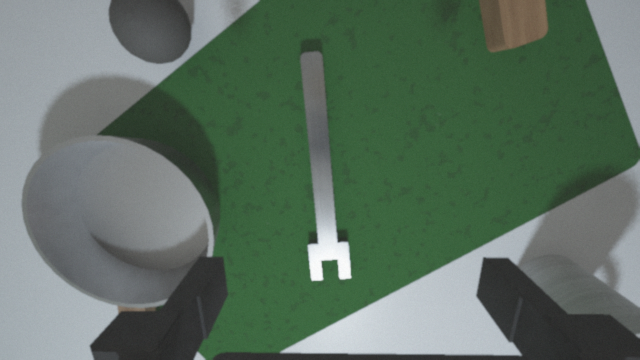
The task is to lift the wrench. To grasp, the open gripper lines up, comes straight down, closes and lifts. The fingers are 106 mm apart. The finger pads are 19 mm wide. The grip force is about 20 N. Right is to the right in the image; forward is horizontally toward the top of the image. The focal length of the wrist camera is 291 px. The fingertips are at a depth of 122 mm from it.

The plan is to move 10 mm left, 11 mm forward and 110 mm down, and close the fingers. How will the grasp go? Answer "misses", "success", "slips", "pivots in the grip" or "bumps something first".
success
